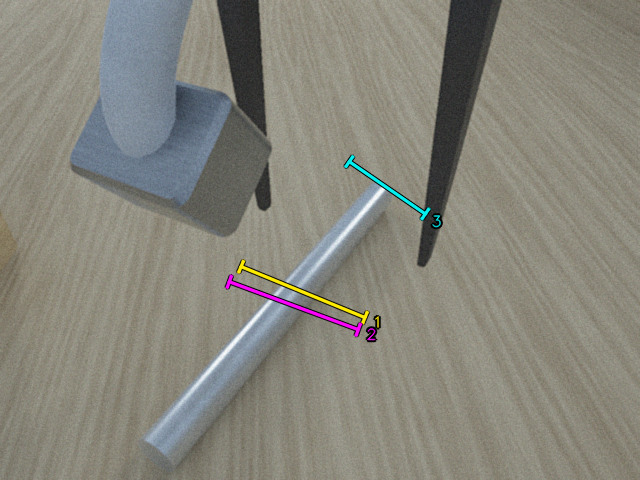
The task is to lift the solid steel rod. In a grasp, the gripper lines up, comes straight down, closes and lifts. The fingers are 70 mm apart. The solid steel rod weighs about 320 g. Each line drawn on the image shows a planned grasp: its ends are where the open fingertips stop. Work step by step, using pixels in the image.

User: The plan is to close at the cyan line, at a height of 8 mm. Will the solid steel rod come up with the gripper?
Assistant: Open fingertips: [349, 161] and [425, 213]
Way in: clear.
Between the pads: nothing. They close 3 mm to the side of it.
Answer: No
